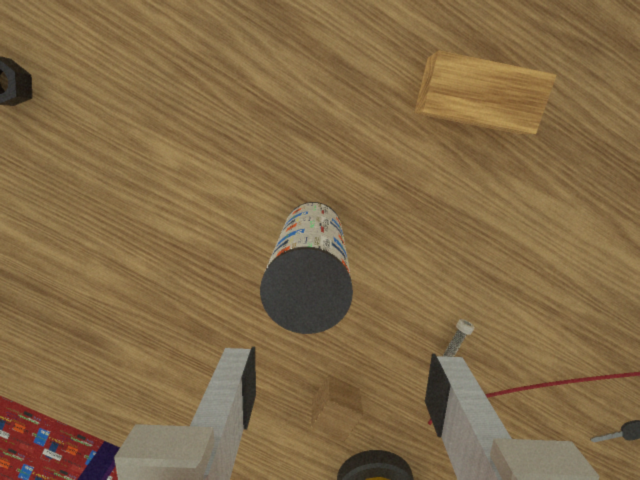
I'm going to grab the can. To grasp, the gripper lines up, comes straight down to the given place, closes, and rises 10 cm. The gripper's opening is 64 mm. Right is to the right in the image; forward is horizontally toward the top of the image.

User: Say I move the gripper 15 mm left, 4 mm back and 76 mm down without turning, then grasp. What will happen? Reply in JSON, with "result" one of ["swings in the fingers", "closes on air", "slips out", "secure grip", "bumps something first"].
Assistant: {"result": "secure grip"}
